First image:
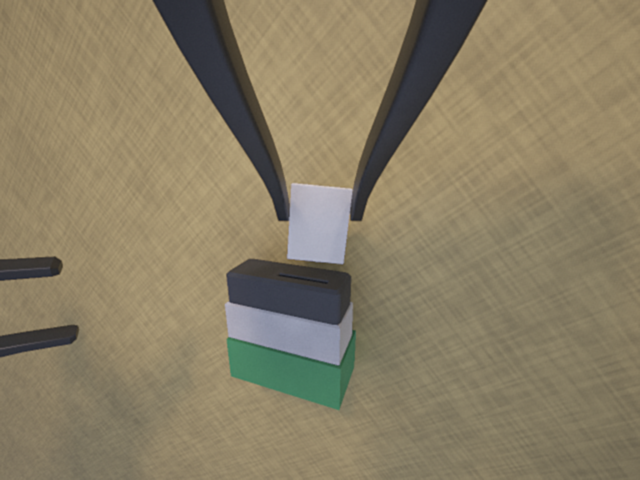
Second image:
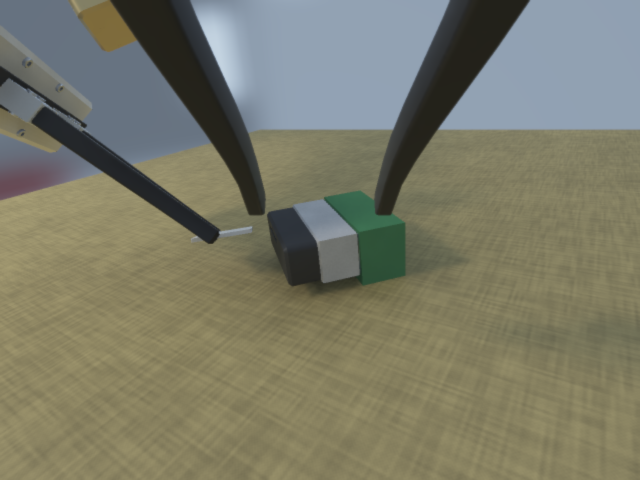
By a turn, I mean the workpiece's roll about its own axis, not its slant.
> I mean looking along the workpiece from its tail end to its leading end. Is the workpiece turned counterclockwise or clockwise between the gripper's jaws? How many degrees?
2.2° clockwise
